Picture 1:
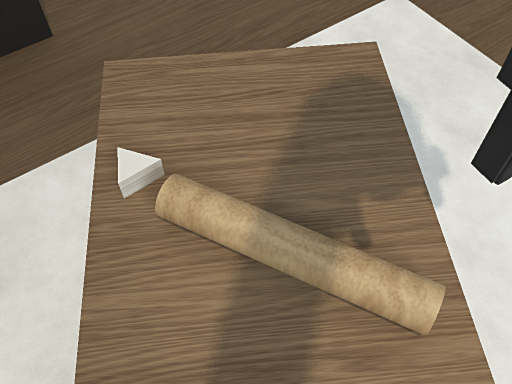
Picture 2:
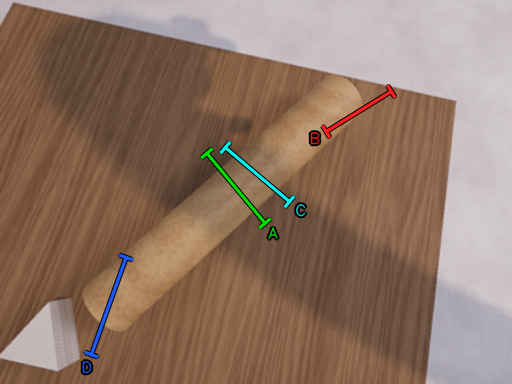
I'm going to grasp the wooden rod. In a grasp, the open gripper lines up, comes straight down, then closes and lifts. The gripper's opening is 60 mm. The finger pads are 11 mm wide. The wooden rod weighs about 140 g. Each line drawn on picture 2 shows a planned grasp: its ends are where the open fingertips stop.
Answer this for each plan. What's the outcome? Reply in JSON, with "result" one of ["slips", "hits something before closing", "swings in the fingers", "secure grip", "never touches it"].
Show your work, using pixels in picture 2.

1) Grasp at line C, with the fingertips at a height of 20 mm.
Open fingertips: [225, 147] and [289, 201]
Way in: clear.
The fingers overlap it by 18 mm from their tips.
Width at the pads: 37 mm
Once gripped, the pads press on it about 5° from head-on.
Weight: about 140 g
Center of mass: [234, 192], 20 mm horizontally from the middle of where it's gripped
The pads can hold that.
Answer: {"result": "secure grip"}
